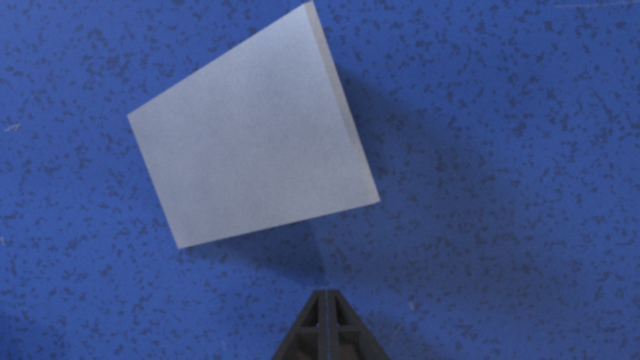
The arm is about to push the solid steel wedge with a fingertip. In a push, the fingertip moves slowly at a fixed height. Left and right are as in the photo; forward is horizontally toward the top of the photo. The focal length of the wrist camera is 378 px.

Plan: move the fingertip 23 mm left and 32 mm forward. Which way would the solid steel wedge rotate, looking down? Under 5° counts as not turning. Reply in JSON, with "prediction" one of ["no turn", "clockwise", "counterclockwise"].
{"prediction": "clockwise"}
